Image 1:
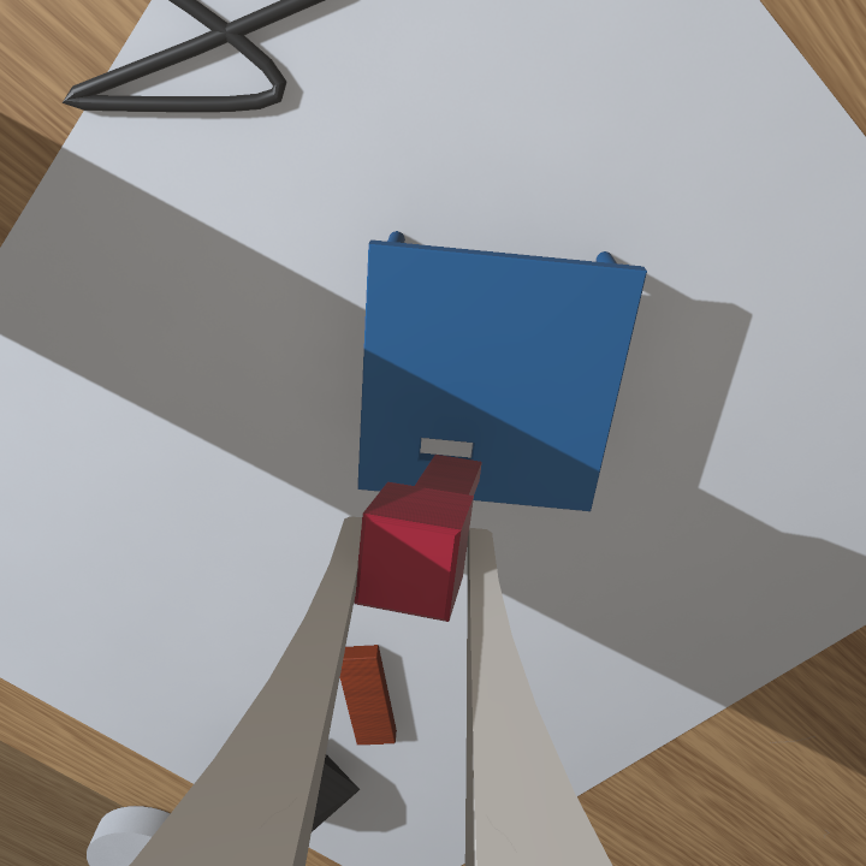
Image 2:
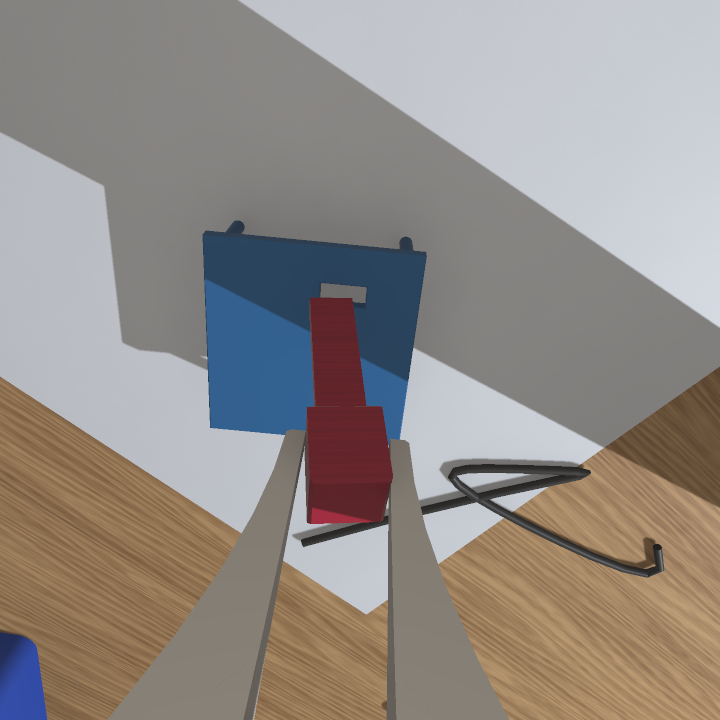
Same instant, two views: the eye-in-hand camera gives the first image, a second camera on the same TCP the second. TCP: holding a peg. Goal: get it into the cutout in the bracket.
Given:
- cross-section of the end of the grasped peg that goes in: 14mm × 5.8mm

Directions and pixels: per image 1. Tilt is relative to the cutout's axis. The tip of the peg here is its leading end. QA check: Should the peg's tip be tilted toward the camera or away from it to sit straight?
The tip should be tilted 16° toward the camera.
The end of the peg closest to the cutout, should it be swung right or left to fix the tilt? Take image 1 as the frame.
It should be swung left.
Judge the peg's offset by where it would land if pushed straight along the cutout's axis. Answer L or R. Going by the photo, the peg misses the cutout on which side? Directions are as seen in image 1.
R
